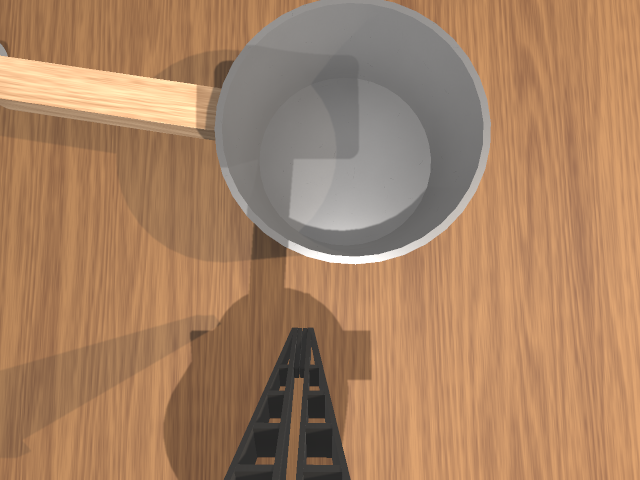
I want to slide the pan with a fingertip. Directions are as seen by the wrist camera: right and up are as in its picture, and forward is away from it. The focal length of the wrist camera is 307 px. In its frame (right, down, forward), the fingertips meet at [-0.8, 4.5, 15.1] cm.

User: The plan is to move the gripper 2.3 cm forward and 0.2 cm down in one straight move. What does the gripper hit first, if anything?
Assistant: Nothing

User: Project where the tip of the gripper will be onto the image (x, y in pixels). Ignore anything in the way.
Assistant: [305, 323]
